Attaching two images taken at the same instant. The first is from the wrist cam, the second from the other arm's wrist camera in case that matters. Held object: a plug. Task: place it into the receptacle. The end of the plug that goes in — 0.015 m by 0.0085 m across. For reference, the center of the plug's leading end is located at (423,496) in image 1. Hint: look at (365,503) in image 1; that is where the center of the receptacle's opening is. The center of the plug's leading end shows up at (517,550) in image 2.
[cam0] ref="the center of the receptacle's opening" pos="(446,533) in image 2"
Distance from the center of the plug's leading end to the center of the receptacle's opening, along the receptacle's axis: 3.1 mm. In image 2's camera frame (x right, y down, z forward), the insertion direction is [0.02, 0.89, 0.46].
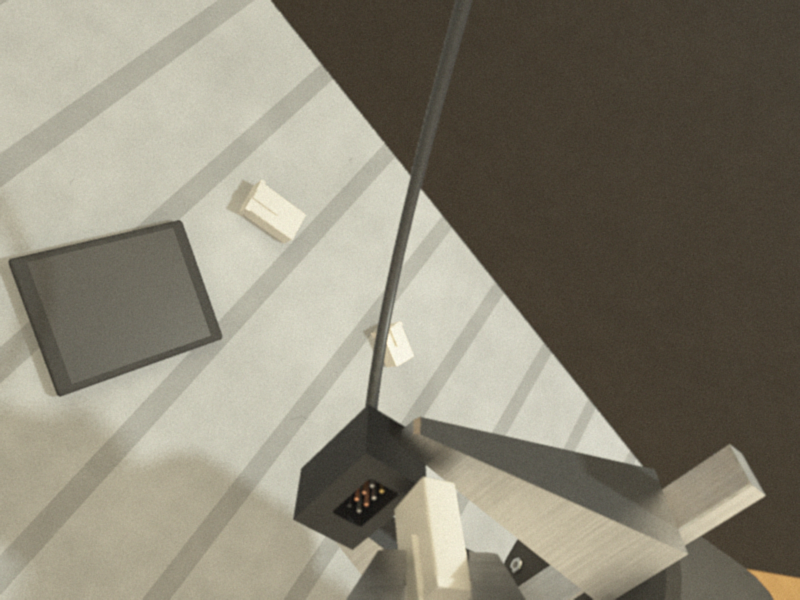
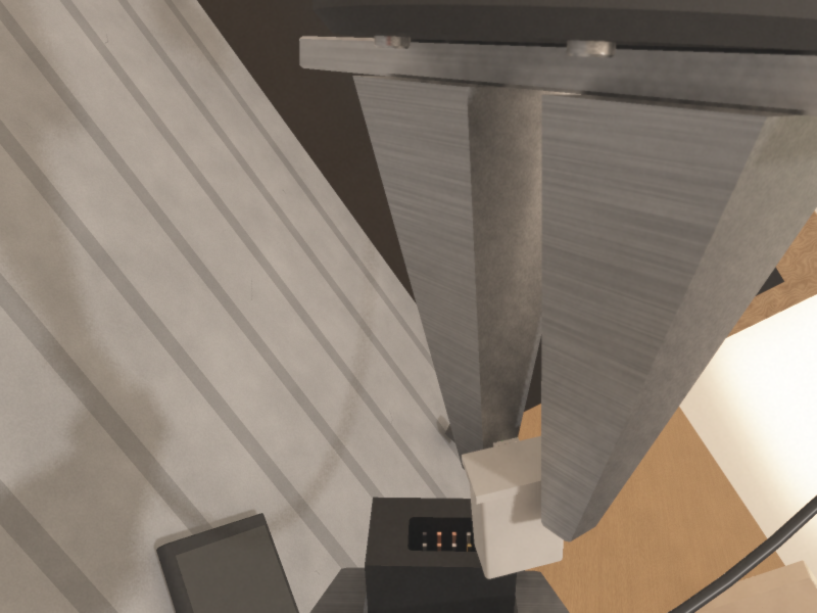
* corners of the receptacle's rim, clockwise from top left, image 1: (330,512), (370,477), (400,494), (360,527)
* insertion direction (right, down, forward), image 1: [-0.01, -0.54, 0.84]
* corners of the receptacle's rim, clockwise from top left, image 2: (409,516), (484,517), (486,551), (407,550)
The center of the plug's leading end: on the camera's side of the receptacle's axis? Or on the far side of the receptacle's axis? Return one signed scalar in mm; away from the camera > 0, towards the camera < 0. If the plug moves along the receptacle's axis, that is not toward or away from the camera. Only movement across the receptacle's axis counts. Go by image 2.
-5.9
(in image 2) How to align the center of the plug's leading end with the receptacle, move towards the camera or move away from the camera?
away
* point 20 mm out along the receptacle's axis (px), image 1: (361,576)
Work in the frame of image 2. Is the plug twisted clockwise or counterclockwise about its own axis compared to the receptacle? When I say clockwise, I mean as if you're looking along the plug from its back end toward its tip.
counterclockwise
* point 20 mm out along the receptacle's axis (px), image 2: (447,456)
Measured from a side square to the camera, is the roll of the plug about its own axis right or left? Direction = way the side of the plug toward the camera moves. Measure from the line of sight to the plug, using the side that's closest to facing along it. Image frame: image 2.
right
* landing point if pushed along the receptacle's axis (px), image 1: (423,486)
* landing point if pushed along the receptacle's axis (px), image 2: (516,562)
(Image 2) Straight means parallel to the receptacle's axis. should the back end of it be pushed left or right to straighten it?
right
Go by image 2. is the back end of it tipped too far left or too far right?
left
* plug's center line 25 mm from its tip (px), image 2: (516,465)
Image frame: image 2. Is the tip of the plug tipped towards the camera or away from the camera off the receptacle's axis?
away
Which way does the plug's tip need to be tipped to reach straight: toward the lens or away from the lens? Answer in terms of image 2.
Toward the lens, by 10°.
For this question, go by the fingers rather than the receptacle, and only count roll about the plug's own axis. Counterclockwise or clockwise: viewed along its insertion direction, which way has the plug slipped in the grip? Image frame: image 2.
It has slipped clockwise in the grip.
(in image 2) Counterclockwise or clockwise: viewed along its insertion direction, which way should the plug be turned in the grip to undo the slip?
It should be turned counterclockwise in the grip.
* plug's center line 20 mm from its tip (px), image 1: (434,580)
